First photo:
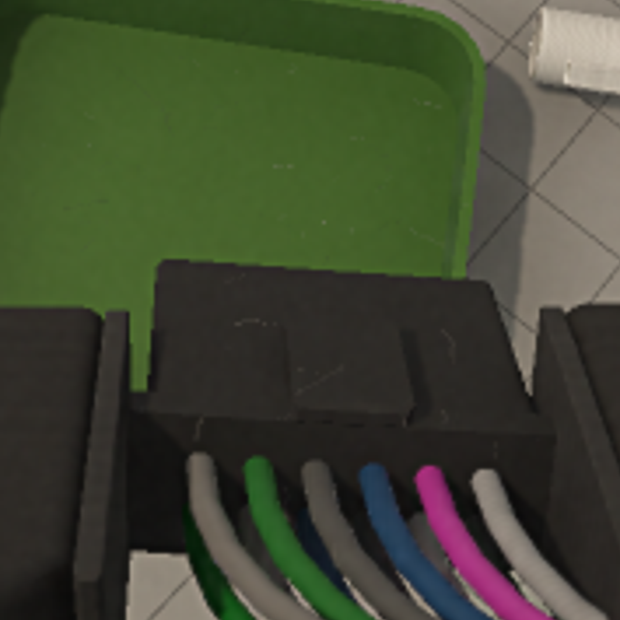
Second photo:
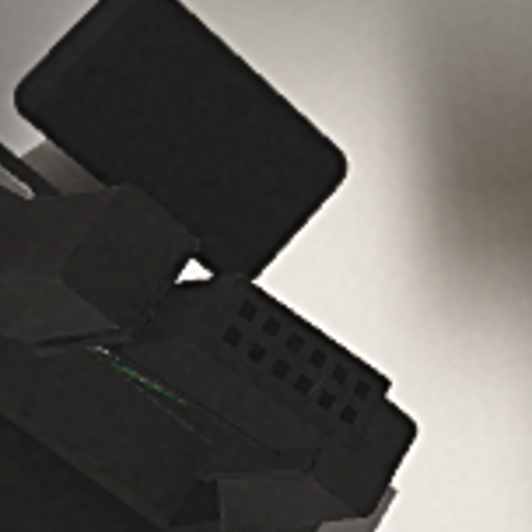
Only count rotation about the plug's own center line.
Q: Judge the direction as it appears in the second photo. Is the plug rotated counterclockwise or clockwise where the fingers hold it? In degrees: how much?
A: counterclockwise, 5°
